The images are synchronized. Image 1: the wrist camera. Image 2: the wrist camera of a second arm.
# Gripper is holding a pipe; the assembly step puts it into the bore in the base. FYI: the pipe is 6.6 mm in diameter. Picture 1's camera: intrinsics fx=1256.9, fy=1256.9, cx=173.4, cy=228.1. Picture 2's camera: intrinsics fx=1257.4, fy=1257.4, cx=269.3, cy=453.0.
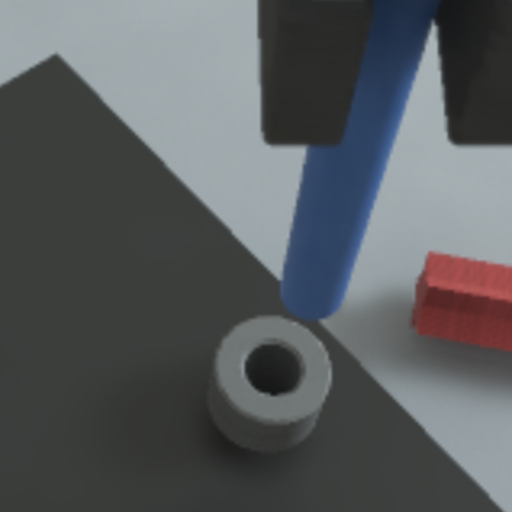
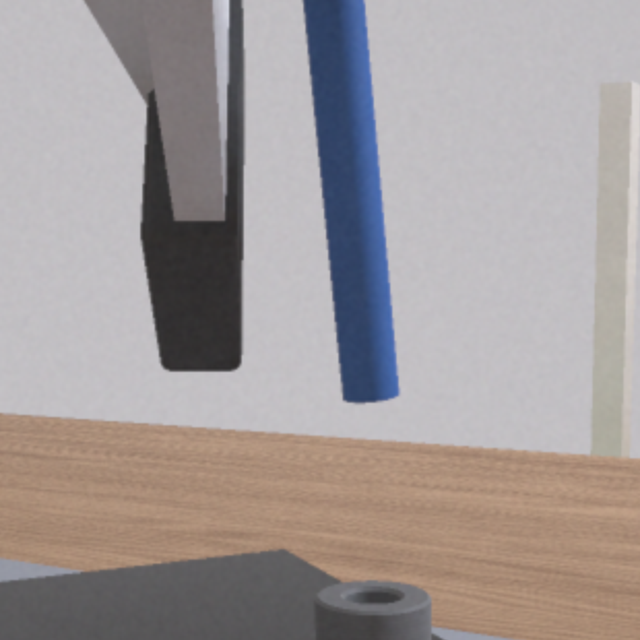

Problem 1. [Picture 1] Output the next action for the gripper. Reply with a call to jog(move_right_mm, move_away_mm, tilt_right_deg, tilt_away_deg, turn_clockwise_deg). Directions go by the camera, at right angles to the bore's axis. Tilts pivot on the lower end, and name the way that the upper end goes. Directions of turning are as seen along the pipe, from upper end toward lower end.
jog(-1.5, 2.7, 1, 7, 0)
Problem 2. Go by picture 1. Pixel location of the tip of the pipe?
(312, 290)
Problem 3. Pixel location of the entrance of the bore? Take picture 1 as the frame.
(273, 367)
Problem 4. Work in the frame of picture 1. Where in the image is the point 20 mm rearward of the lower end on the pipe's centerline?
(335, 201)
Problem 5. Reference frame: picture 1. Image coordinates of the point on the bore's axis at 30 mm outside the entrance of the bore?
(312, 236)
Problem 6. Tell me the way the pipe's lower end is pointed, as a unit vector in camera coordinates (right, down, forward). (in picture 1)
[0.00, 0.43, 0.90]
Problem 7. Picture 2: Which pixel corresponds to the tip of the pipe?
(371, 396)
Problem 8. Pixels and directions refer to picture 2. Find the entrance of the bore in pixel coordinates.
(372, 595)
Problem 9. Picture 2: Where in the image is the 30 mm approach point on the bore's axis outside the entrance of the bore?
(371, 347)
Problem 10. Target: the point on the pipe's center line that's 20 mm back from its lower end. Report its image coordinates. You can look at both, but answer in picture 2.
(354, 221)
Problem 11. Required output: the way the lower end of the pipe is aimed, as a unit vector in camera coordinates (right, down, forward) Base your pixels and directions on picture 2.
[0.11, 0.96, 0.25]
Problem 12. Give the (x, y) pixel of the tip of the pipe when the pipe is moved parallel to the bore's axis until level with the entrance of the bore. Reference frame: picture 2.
(372, 602)
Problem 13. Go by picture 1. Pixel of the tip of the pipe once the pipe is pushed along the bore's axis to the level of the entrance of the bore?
(279, 391)
